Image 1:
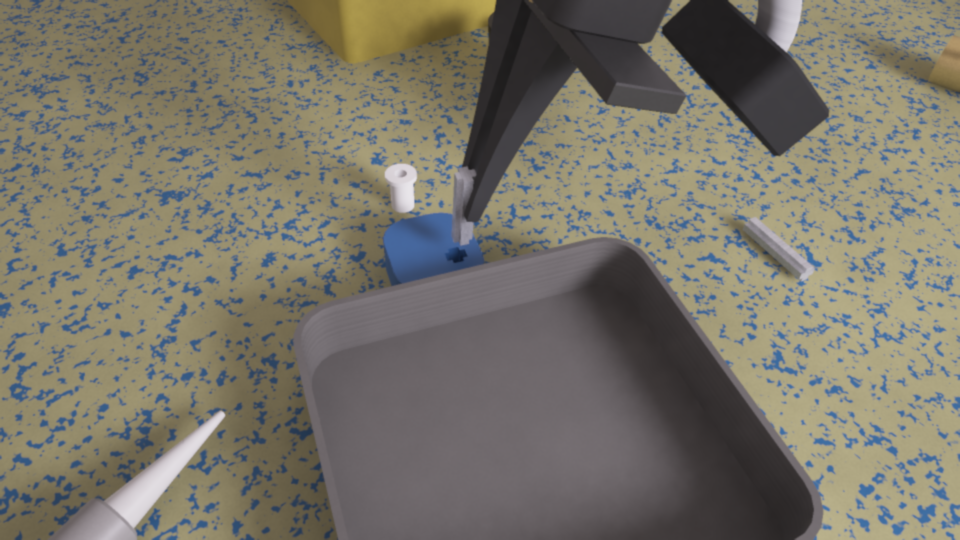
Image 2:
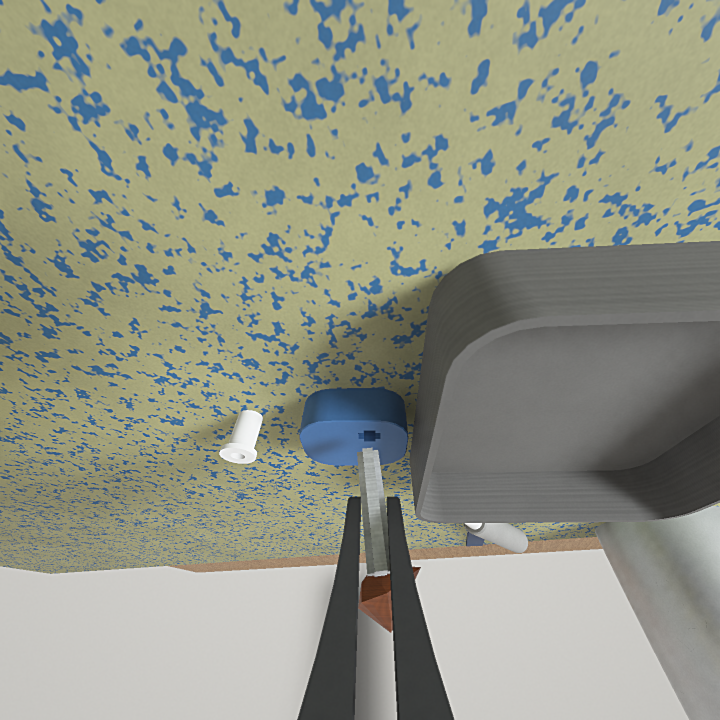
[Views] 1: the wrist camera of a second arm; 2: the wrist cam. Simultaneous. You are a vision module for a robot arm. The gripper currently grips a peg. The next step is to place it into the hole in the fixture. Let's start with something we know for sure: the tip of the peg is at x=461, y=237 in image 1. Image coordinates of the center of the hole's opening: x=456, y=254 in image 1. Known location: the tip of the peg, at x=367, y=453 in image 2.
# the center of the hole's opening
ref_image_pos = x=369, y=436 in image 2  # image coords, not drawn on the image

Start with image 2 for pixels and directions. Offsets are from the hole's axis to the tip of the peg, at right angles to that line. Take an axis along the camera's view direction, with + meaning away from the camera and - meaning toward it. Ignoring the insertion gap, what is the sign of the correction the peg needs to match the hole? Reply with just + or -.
+

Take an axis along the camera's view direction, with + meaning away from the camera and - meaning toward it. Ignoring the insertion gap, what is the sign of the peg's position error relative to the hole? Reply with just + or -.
-

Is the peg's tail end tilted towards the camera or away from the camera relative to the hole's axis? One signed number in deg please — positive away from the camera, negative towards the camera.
-0.4

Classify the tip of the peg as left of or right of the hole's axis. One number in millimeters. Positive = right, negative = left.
-0.7

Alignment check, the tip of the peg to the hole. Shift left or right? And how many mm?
Right, 0.7 mm

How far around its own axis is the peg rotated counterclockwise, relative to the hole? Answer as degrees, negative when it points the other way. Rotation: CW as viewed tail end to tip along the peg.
-0.4

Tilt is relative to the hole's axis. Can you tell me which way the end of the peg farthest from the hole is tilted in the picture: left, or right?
Right
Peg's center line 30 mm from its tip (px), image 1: x=465, y=181
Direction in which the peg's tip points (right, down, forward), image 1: [-0.06, 0.62, 0.78]
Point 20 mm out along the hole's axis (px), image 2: x=369, y=492
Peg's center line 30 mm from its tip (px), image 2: x=379, y=557
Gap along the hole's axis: 7.9 mm
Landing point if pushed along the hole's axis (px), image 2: x=367, y=432
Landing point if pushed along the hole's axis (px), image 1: x=461, y=252
